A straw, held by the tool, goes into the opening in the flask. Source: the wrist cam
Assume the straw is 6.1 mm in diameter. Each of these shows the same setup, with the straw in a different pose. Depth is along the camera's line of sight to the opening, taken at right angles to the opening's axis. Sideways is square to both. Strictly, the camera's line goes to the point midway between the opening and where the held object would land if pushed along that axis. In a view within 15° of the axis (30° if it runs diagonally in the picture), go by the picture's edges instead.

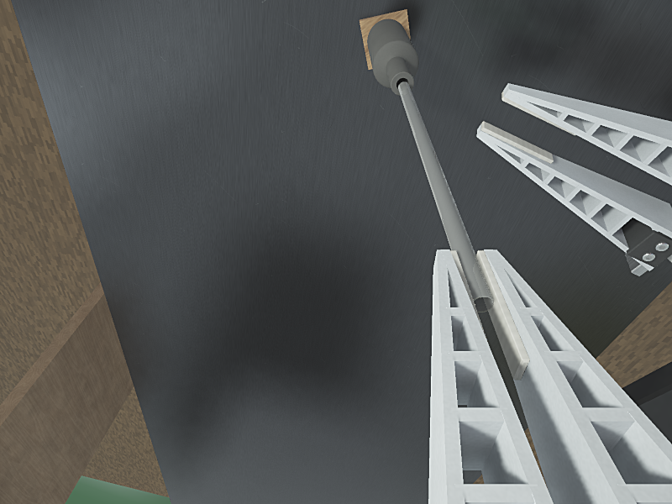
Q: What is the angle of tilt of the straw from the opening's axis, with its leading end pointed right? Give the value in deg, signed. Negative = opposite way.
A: 0.0

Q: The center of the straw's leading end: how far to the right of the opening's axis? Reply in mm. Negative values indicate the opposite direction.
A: 0.0

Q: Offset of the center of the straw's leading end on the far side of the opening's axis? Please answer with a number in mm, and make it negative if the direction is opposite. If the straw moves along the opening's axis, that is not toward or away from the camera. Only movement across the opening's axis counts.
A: 0.0

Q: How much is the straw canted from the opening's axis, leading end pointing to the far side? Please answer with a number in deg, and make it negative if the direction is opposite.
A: 0.0
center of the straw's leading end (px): (403, 87)
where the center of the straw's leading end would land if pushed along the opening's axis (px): (402, 84)

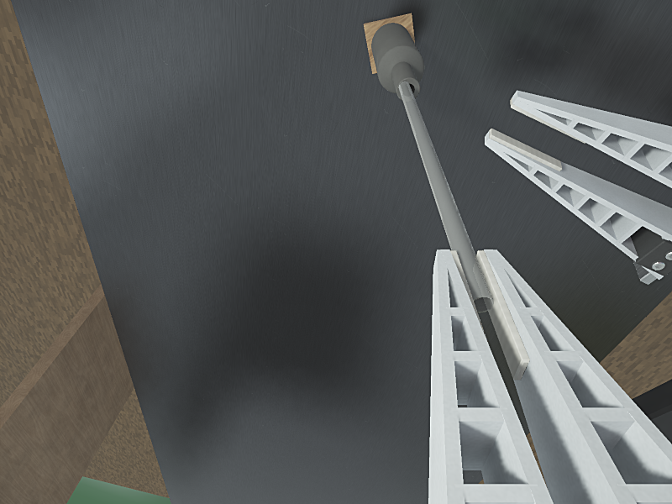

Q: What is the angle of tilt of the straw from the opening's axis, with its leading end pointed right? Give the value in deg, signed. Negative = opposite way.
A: 0.1

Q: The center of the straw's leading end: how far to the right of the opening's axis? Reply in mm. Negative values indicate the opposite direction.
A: -1.5

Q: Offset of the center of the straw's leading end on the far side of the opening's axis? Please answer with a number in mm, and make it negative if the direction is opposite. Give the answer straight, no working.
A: -2.9

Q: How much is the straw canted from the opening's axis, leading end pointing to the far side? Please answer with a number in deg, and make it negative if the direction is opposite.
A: -0.1
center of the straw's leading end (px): (404, 86)
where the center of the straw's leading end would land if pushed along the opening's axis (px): (404, 86)
